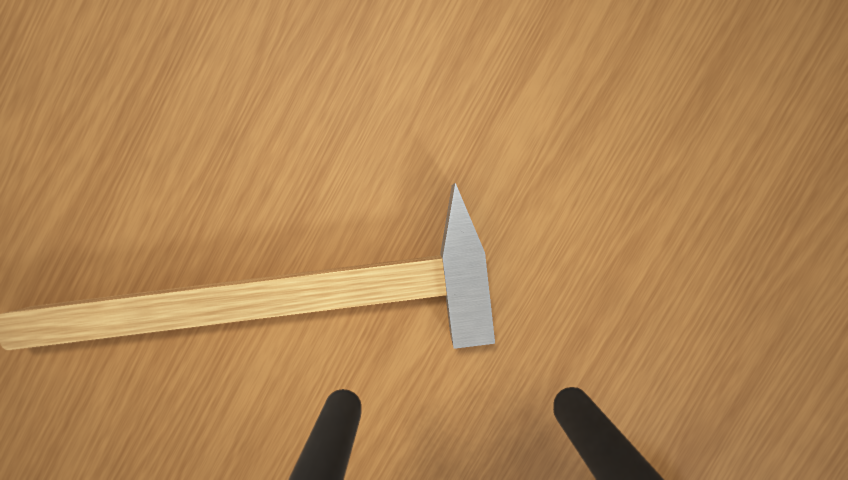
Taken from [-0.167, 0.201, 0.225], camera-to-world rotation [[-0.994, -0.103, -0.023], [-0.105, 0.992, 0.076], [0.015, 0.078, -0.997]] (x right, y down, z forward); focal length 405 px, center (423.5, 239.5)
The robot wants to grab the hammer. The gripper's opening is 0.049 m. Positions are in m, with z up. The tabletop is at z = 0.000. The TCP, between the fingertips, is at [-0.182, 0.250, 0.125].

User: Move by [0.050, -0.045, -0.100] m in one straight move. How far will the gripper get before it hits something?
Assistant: All the way

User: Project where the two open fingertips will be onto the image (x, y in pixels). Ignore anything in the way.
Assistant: [297, 209] and [397, 209]

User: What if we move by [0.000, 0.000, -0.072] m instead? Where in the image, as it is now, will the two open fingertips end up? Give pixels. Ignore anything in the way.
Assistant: [384, 326] and [498, 325]

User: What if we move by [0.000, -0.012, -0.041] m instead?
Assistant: [380, 318] and [519, 317]
